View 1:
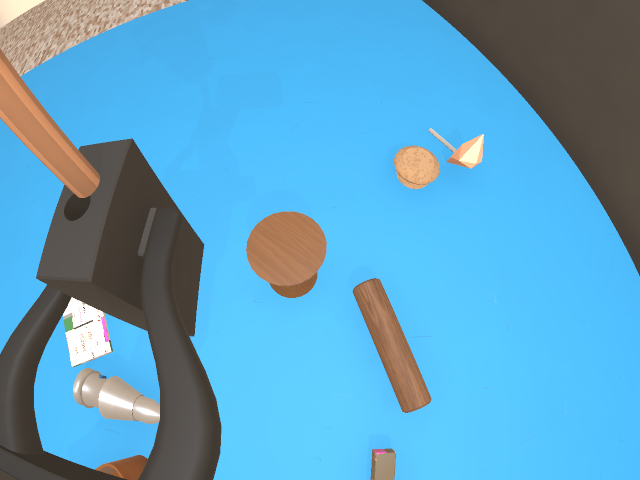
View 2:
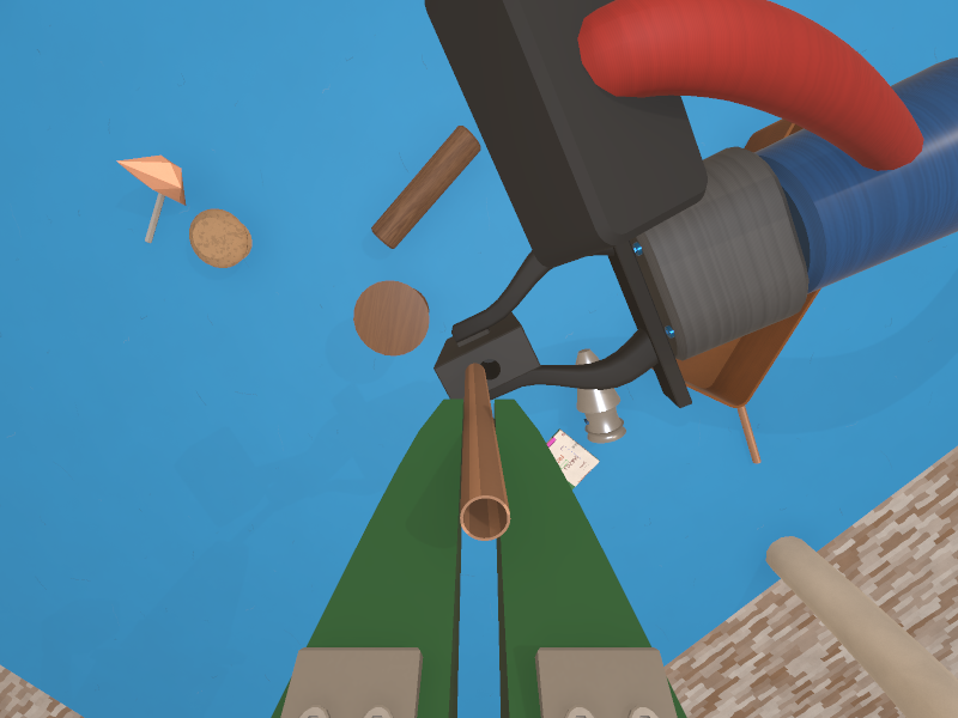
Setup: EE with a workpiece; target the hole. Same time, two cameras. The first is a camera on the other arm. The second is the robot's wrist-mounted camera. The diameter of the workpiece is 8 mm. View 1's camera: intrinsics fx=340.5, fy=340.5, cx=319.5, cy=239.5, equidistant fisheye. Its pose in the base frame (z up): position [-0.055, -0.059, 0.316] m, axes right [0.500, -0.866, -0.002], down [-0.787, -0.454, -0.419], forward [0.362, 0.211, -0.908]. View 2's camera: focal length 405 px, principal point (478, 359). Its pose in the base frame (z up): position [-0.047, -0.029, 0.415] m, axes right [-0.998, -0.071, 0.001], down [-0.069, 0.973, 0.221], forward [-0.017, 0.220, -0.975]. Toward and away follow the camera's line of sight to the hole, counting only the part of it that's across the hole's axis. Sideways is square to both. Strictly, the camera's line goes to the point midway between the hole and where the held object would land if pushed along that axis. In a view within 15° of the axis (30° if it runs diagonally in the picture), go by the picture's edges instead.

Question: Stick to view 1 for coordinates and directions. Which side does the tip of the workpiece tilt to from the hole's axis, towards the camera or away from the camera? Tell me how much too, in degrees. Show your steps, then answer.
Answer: If it were straight, the workpiece would be seen about 51° from end-on
It's seen about 50° from end-on
Its tail end leans 51 - 50 = 1° towards the camera, so its tip points away from the camera
=> 1° away
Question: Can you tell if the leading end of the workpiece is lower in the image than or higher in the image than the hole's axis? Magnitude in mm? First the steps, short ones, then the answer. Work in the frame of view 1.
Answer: Tip at (87, 184), hole at (76, 205)
Gap along the axis ≈ 0.3 mm
Pushed straight in, it lands at (87, 184)
Its miss has a component of 22.1 px up in the image
Scale that way ≈ 3.97 px/mm
Offset = 22.1 / 3.97 = 5.6 mm
=> 5.6 mm higher
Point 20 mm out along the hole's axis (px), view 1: (28, 157)
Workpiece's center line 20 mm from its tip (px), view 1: (42, 135)
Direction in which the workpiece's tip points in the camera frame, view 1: [-0.01, 0.39, 0.92]
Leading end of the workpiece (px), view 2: (475, 373)
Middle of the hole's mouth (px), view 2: (489, 369)
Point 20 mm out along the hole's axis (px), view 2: (491, 383)
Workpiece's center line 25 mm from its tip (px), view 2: (476, 390)
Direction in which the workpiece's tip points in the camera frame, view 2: [-0.03, -0.20, 0.98]
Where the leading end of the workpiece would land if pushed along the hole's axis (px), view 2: (475, 372)
